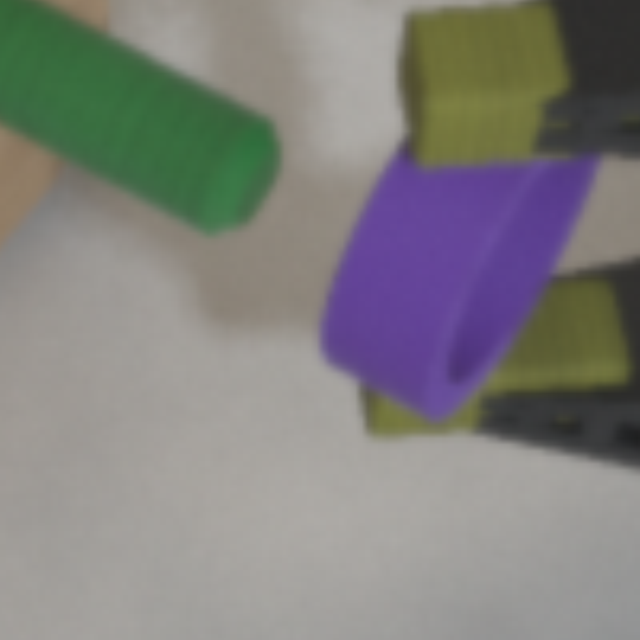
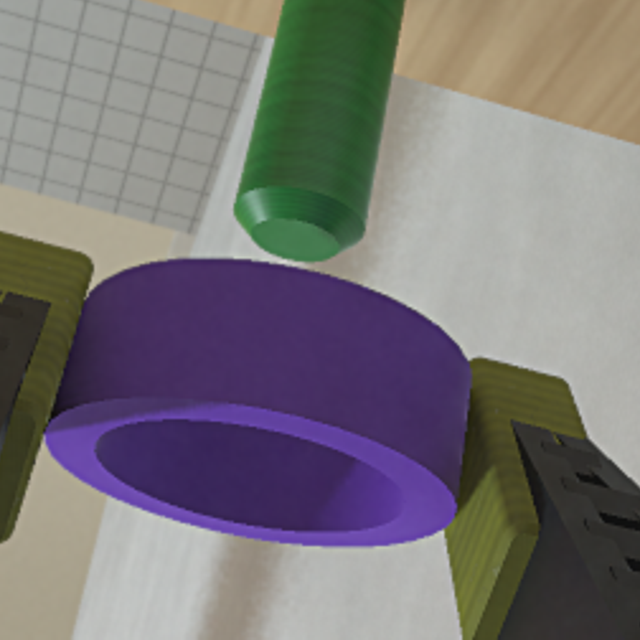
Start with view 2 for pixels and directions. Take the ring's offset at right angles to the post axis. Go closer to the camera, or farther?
Farther.
